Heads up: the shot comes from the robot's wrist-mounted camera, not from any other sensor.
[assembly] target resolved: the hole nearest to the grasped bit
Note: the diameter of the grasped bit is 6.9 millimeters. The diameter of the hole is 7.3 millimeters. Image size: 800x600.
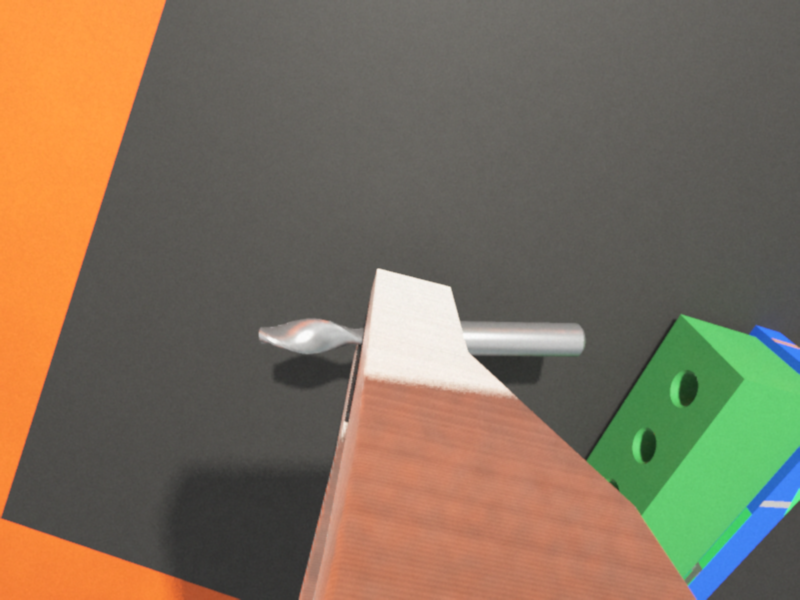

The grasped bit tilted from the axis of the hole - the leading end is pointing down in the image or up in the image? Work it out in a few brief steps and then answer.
Leading end at (579, 340)
50 mm back along its center line: (334, 336)
If it were straight, that would be at (344, 272)
The difference has a component of 64.4 px down in the image
At about 5.15 px/mm, that's 64.4 / 5.15 = 12.5 mm
Its tail end leans asin(12.5 / 50) = 14° that way, so its leading end points up in the image
So: up

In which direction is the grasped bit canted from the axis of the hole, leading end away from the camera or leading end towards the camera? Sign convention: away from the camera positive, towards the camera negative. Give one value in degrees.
-1

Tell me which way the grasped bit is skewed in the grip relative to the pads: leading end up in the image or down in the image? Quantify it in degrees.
11° up

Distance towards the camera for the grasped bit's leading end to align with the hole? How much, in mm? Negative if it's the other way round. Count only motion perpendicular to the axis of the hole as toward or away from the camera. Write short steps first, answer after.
Leading end at (579, 340), hole at (683, 388)
Gap along the axis ≈ 27.1 mm
Pushed straight in, it lands at (694, 373)
Its miss has a component of 6.0 px towards the camera
Scale that way ≈ 3.29 px/mm
Offset = 6.0 / 3.29 = 1.8 mm
So: -1.8
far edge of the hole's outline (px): (673, 385)
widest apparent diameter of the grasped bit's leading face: 27 px
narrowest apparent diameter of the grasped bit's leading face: 12 px
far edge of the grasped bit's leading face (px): (573, 338)
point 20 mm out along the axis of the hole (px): (600, 365)
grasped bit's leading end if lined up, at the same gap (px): (570, 356)
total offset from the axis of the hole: 4.2 mm
